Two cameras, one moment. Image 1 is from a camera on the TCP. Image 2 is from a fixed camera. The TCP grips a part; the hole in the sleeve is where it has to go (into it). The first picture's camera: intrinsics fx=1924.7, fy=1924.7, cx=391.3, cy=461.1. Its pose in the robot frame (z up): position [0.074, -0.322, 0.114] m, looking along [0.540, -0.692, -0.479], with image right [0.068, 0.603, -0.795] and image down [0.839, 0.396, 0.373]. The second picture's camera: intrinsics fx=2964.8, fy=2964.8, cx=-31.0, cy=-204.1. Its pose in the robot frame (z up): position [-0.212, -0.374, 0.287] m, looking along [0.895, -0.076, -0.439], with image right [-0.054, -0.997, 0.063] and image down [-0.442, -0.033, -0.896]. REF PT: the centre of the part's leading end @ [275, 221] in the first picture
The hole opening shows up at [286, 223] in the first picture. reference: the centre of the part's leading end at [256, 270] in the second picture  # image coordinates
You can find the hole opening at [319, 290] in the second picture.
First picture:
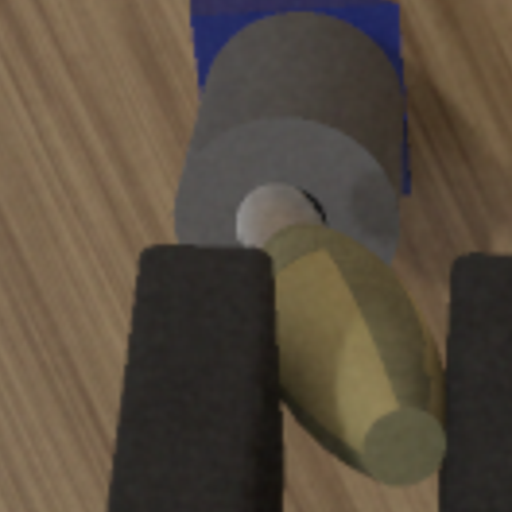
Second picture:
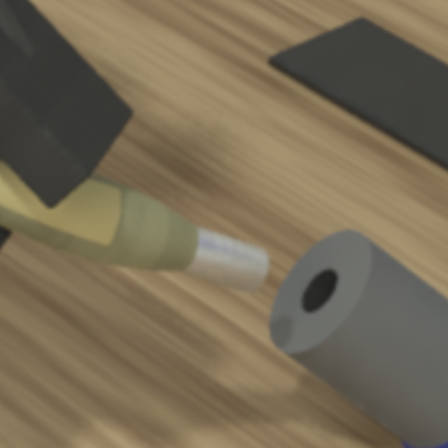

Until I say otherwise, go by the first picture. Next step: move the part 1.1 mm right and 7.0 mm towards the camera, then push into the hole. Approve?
Not yet. That move goes the wrong way. Tilt the part's rear end 11.9° left and 11.0° away from the camera, pivoting on its tip. Shift the part 1.1 mm right and 7.0 mm away from the camera. Then push it straight in.
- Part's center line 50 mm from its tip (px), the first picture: [402, 445]
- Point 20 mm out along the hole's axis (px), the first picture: [271, 324]
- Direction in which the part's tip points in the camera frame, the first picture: [-0.22, -0.40, 0.89]
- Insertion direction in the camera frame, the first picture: [0.02, -0.54, 0.84]
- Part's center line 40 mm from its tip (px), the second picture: [21, 194]
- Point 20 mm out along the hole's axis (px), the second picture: [224, 220]
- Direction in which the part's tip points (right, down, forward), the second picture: [0.87, 0.33, 0.37]
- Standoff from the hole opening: 14.3 mm
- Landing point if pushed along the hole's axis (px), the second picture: [324, 321]
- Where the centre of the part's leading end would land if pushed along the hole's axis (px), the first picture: [285, 154]
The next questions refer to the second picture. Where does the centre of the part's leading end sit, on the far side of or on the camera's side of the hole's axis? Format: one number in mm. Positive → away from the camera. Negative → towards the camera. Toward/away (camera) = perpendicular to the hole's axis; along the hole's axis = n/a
-6.3
